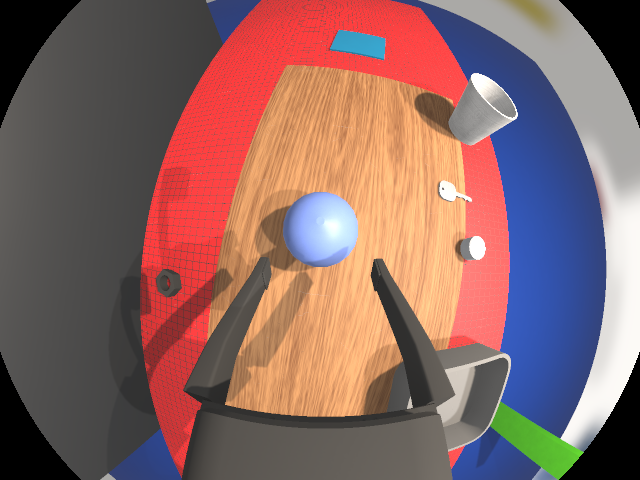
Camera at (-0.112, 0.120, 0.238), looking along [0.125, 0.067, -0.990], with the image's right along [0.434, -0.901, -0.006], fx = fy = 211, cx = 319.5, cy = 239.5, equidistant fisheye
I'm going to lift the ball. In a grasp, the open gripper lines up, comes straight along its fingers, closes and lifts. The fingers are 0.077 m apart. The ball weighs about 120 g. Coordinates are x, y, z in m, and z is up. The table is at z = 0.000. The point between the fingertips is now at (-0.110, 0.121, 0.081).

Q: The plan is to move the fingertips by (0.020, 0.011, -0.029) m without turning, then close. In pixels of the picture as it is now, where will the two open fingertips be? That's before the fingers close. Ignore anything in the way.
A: (277, 241) and (362, 242)

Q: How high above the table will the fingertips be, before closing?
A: 0.052 m

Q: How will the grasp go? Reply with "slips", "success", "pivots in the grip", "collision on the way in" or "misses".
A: slips

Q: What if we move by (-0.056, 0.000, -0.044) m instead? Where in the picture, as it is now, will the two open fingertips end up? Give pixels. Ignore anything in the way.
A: (257, 316) and (336, 319)

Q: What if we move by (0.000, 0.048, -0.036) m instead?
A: (237, 244) and (316, 245)

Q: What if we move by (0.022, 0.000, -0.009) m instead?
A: (285, 241) and (380, 242)

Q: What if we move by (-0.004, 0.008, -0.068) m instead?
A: (277, 266) and (348, 268)
